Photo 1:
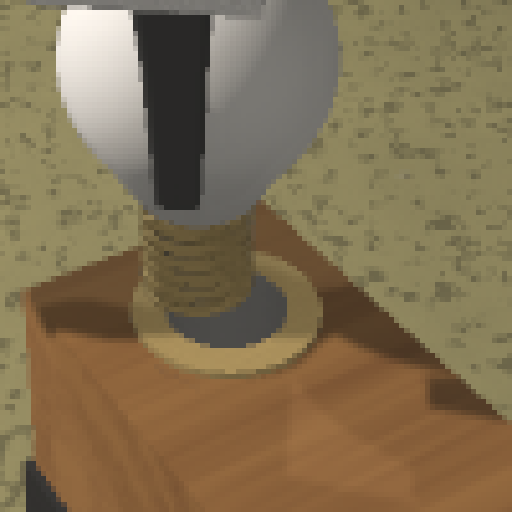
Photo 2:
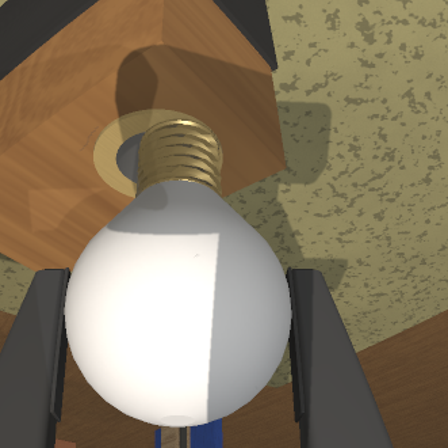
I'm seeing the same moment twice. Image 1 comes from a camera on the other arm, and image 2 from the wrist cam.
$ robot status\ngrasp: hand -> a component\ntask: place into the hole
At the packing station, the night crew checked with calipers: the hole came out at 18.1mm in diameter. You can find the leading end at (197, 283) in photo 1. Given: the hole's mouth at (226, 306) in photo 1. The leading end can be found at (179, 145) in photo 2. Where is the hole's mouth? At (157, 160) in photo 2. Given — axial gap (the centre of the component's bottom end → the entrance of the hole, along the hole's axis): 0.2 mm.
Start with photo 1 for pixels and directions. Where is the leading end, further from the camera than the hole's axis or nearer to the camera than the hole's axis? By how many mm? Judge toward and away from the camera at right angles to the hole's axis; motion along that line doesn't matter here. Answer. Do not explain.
5.0 mm further
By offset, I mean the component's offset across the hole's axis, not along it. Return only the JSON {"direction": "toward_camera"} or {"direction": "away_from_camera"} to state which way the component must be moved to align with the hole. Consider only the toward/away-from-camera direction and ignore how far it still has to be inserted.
{"direction": "toward_camera"}
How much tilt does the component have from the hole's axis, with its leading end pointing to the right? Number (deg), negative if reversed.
0
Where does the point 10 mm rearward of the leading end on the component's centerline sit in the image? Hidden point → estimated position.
(197, 229)
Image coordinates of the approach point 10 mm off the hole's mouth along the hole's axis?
(227, 253)
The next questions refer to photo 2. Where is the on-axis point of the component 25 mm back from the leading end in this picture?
(178, 244)
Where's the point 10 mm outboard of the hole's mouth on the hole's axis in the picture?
(156, 196)
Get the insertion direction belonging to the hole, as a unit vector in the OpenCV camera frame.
[0.00, -0.87, 0.50]
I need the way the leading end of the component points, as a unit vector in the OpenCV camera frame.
[0.00, -0.87, 0.50]
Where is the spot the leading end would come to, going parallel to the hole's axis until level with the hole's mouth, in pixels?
(179, 145)
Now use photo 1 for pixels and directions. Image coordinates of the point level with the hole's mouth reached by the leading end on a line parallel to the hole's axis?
(197, 284)
